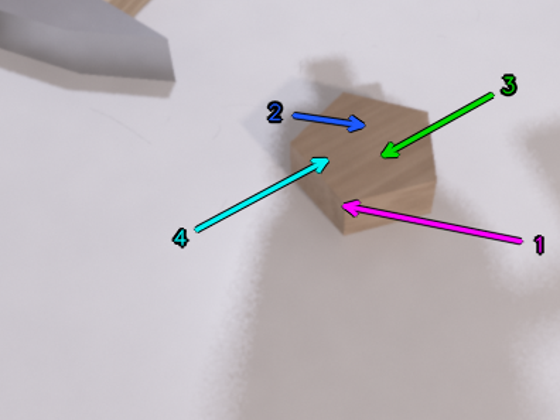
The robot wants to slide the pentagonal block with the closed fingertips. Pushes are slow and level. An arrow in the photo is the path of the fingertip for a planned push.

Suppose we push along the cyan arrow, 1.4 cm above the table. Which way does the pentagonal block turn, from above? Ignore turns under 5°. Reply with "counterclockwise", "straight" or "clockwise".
clockwise
